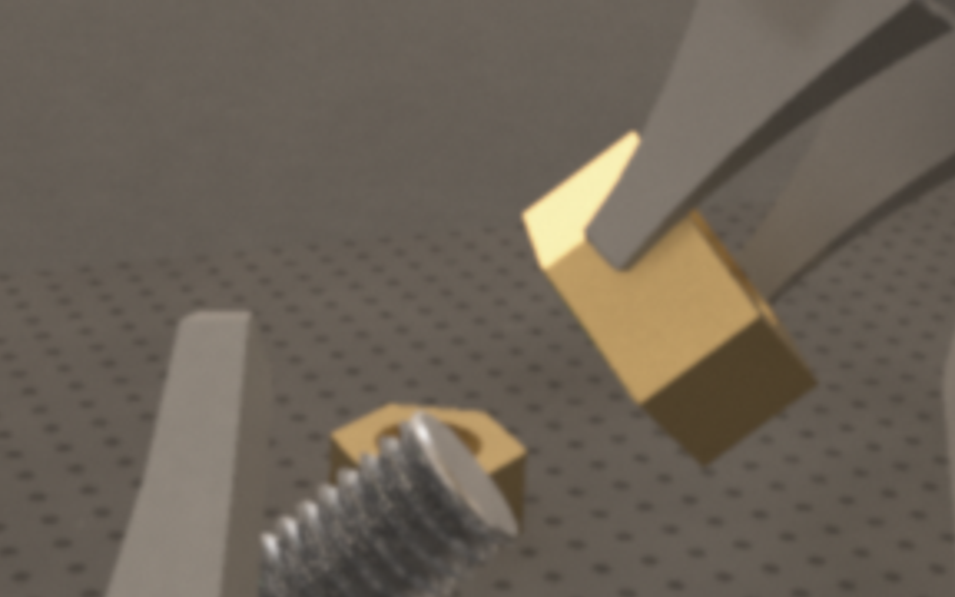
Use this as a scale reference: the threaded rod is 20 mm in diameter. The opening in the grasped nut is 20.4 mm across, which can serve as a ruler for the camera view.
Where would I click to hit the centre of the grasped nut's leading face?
(610, 340)
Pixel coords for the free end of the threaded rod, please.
(469, 473)
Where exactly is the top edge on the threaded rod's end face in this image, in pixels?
(423, 412)
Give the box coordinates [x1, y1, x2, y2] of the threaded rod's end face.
[421, 412, 516, 535]
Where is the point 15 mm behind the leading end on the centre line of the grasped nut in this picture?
(711, 265)
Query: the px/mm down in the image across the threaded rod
8.5
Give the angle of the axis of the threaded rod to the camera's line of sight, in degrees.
79 degrees
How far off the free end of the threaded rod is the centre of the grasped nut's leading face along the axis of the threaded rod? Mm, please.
23.1 mm
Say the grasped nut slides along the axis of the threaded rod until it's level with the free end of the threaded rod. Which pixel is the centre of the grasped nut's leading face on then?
(461, 459)
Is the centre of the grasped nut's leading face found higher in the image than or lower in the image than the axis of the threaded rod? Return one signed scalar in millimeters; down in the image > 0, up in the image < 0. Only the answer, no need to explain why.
-1.9
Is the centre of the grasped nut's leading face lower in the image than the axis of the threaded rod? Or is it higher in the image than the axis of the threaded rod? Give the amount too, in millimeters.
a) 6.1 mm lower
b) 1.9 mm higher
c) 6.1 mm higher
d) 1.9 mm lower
b
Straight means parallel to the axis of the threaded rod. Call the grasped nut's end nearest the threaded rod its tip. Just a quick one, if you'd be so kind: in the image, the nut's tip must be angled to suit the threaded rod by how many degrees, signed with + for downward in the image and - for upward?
+2°
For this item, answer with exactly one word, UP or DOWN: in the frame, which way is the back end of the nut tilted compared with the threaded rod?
DOWN
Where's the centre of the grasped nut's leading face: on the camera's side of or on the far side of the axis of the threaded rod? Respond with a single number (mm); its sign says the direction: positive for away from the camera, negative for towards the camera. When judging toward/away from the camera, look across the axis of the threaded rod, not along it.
1.2
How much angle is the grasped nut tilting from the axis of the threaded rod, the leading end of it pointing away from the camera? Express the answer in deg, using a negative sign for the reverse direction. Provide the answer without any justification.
1
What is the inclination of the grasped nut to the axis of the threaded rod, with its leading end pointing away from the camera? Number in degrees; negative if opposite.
1
